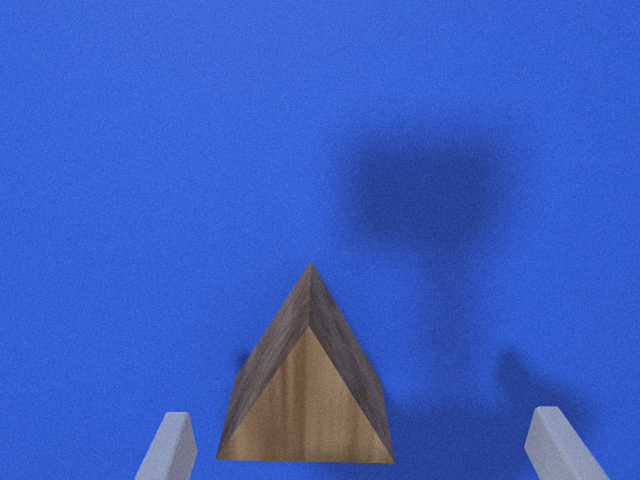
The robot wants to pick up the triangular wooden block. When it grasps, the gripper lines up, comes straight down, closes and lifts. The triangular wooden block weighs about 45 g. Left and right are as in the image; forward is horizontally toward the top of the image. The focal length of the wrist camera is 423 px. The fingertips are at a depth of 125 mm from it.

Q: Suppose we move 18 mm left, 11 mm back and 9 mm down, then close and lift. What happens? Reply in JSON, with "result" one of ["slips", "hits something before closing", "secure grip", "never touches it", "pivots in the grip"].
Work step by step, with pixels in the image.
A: Open fingertips: (148, 433) and (453, 429)
Their height above the table: 44 mm
Way in: clear.
Between the pads: nothing. They close 4 mm short of it.
Answer: {"result": "never touches it"}

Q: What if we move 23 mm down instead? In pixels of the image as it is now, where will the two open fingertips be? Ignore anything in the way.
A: (211, 378) and (499, 373)

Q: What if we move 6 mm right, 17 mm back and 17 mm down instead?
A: (229, 427) and (514, 423)

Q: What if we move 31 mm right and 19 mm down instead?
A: (302, 385) and (597, 380)

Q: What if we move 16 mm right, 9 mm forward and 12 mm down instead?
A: (250, 379) and (569, 374)

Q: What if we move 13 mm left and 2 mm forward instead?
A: (149, 427) and (488, 423)

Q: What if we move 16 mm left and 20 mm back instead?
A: (150, 477) and (463, 473)

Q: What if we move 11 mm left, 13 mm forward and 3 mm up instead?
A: (145, 412) and (505, 406)
